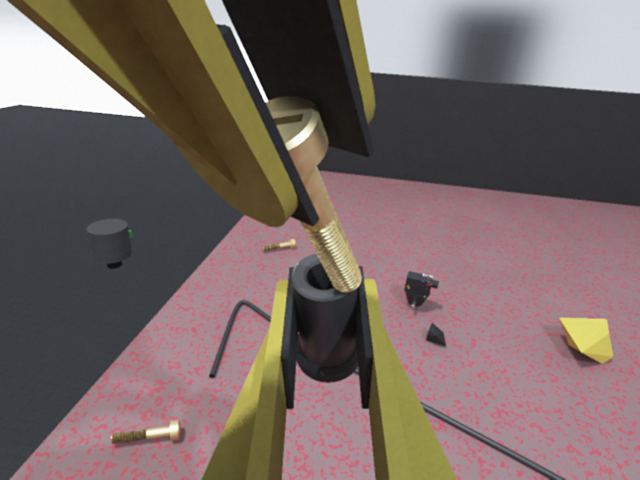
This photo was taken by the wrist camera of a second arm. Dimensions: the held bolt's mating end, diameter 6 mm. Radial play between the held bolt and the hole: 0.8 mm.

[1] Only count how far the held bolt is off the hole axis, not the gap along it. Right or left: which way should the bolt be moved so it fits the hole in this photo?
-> left
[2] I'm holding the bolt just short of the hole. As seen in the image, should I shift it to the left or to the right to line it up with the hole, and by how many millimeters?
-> To the left, 4.5 mm
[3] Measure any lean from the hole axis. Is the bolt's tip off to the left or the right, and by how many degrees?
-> The right, 14.3°
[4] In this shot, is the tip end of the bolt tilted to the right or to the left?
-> It's tilted to the right.
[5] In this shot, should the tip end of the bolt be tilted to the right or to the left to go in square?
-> It should be tilted to the left.
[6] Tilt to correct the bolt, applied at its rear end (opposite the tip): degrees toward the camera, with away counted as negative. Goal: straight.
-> -9.8°
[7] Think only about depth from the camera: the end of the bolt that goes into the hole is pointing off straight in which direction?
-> Away from the camera
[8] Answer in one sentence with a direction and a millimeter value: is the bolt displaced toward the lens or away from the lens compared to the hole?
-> It is displaced 3.5 mm toward the lens.
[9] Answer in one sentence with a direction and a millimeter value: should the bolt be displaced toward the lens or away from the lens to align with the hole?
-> It should be displaced 3.5 mm away from the lens.
